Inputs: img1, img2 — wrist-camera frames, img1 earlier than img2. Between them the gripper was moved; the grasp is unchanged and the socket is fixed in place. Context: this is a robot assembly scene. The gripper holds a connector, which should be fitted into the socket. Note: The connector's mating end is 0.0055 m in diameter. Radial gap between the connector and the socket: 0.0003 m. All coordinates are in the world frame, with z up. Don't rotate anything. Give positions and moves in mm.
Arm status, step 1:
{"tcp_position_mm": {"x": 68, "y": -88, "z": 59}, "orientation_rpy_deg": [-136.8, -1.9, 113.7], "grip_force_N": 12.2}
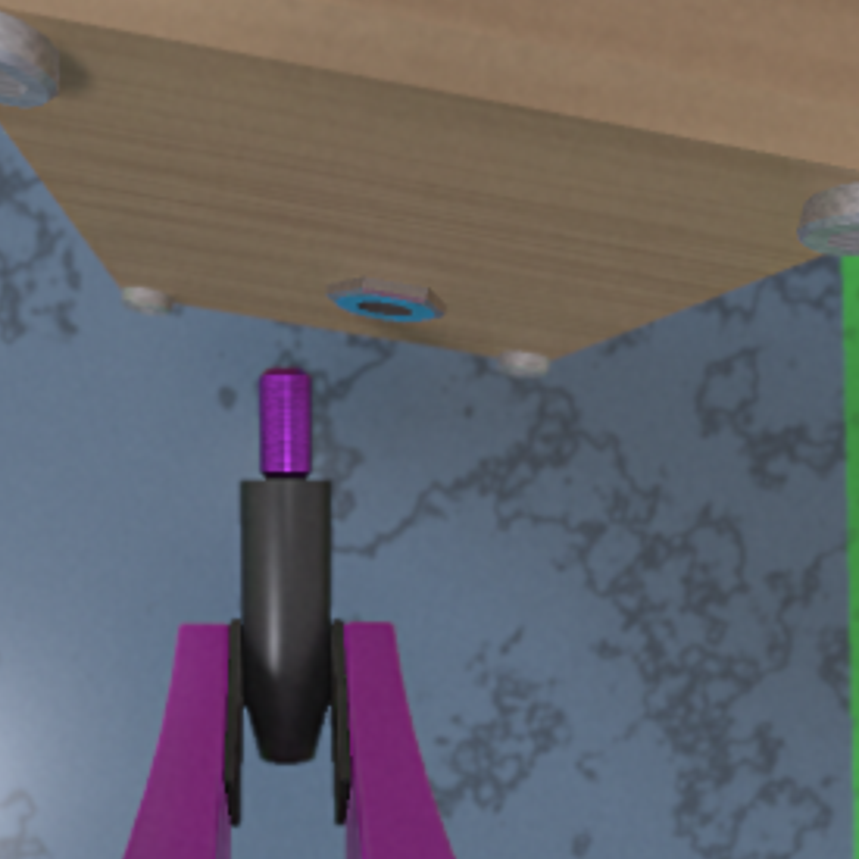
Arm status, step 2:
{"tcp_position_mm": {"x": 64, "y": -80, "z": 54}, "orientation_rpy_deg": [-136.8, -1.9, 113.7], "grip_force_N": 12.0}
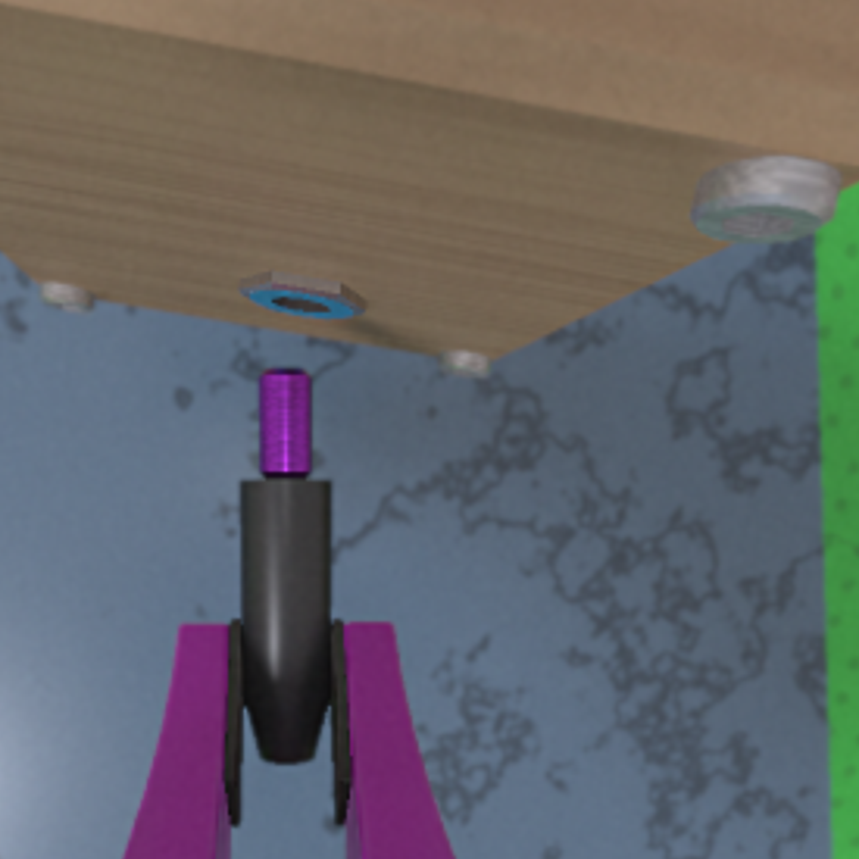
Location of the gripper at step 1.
{"x": 68, "y": -88, "z": 59}
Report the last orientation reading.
[-136.8, -1.9, 113.7]
